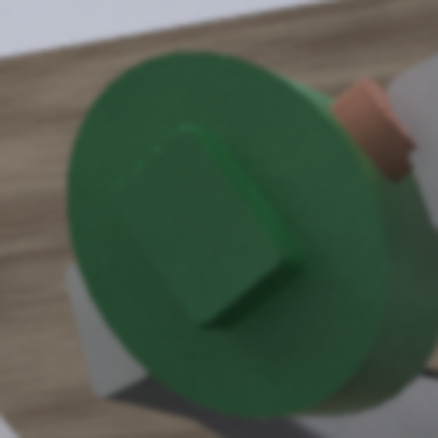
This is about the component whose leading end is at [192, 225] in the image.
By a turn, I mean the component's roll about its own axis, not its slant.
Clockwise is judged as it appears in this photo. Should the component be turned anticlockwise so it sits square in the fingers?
No
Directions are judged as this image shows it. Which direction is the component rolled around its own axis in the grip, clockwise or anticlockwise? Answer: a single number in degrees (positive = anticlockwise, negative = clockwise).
14
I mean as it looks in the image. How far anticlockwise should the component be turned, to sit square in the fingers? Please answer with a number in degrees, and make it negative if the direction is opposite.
-14
